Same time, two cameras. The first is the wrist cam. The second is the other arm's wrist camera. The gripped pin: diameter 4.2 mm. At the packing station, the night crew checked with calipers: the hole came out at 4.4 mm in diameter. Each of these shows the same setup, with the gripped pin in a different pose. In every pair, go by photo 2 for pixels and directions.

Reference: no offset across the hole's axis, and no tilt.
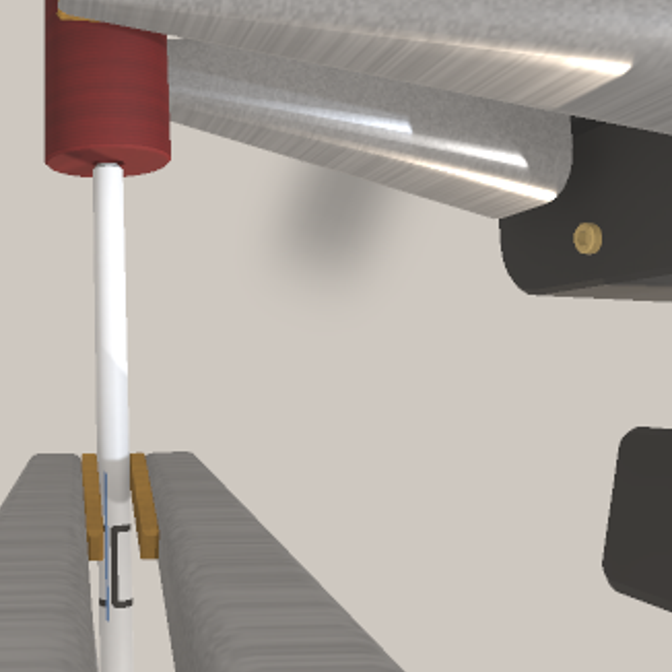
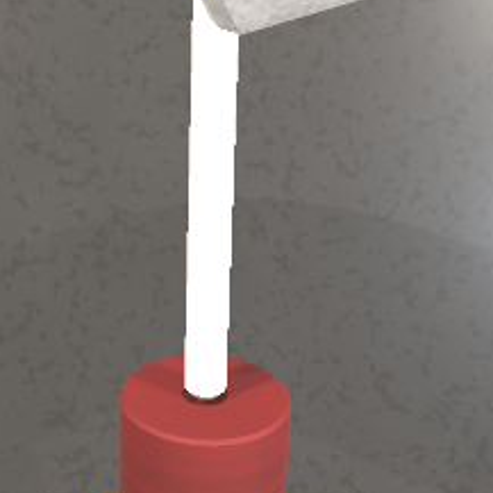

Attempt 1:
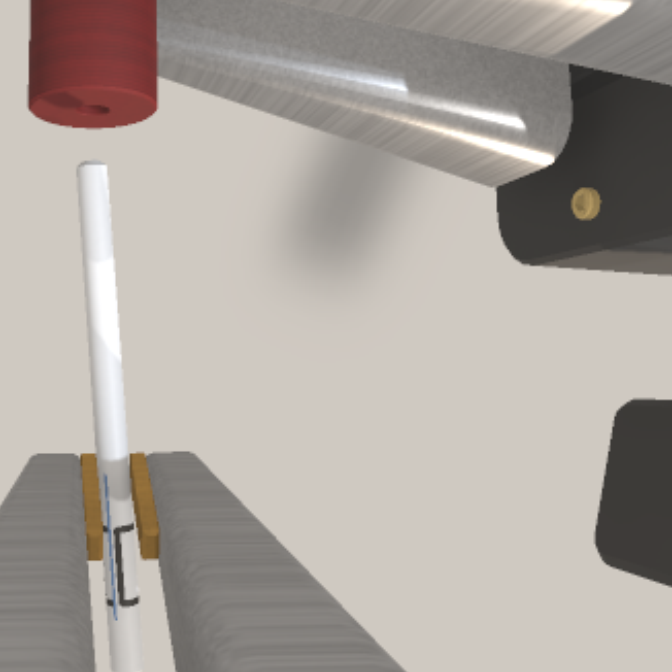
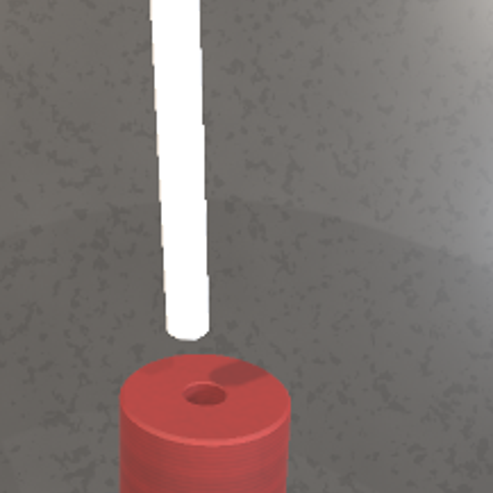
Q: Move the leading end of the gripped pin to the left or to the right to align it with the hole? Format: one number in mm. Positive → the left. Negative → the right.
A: -1.8

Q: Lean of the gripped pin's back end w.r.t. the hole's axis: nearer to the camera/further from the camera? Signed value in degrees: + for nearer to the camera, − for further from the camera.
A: +4.9

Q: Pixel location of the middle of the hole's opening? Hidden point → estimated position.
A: x=204, y=393

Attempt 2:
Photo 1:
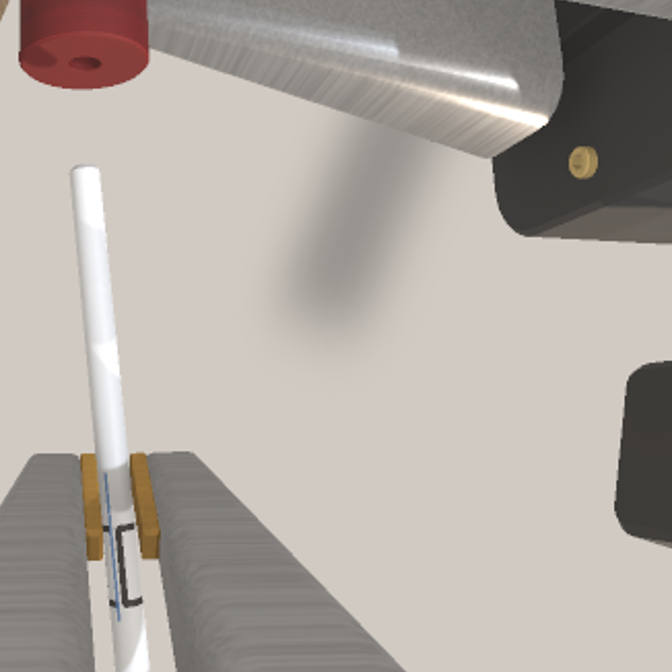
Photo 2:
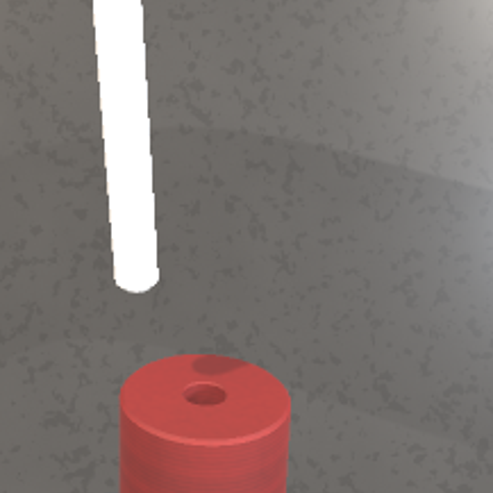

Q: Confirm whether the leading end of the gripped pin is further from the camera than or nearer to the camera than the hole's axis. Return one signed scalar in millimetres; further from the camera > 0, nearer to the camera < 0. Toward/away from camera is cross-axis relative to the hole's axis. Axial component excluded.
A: -0.5

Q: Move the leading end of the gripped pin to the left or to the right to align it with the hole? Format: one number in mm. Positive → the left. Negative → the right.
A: -6.9

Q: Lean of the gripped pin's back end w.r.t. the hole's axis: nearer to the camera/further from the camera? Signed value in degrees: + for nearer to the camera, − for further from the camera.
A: +5.0

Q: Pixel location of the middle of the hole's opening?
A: x=204, y=393

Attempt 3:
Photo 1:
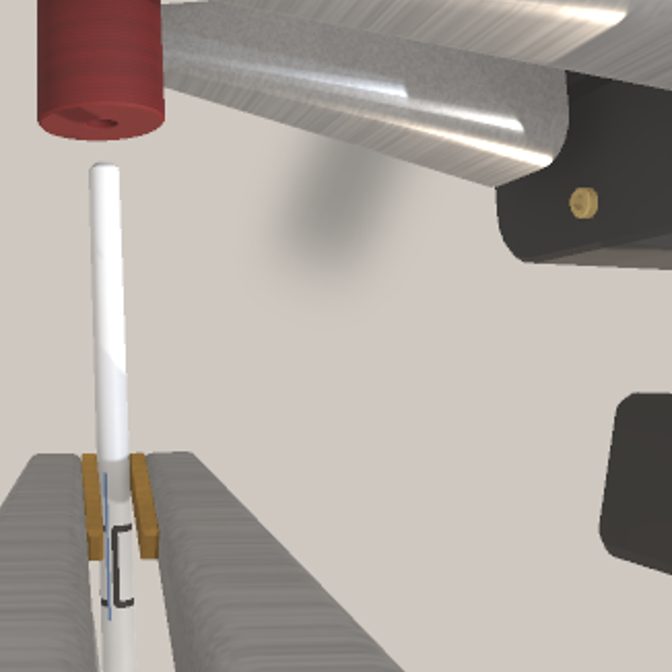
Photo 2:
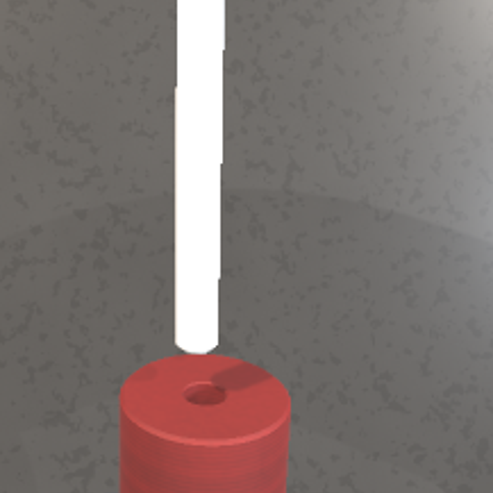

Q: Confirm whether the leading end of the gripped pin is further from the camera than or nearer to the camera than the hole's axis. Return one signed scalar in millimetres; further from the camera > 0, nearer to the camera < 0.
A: -0.4

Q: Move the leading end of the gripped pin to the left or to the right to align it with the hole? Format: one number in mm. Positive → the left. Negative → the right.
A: -1.0

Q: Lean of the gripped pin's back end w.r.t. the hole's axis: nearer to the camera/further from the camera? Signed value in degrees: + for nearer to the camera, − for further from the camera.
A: +0.7

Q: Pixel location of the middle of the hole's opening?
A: x=204, y=393
